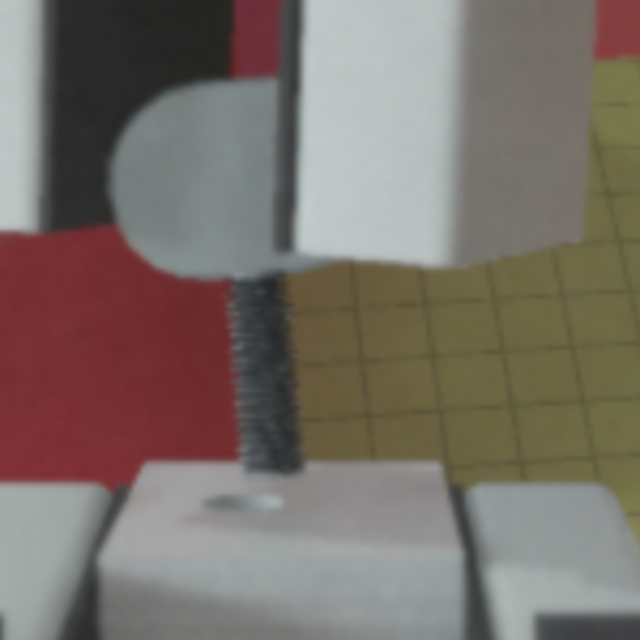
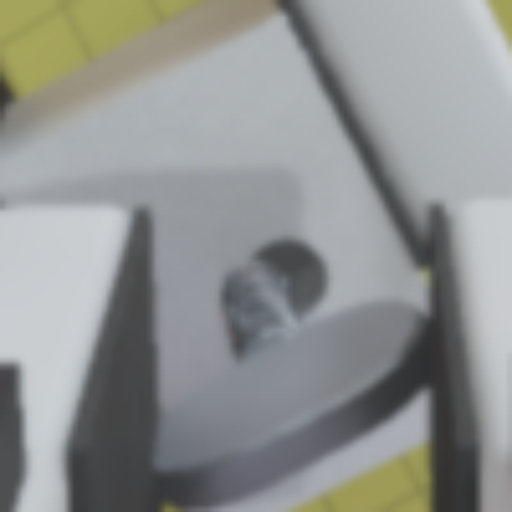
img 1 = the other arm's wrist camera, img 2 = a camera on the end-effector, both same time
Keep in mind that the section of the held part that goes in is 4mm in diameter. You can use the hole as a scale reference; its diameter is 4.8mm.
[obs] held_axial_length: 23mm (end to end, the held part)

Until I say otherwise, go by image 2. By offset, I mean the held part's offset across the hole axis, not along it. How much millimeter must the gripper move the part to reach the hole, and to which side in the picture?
2.0 mm to the right
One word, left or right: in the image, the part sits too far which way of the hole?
left
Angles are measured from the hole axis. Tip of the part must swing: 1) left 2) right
2
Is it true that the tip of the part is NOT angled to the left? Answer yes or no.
no
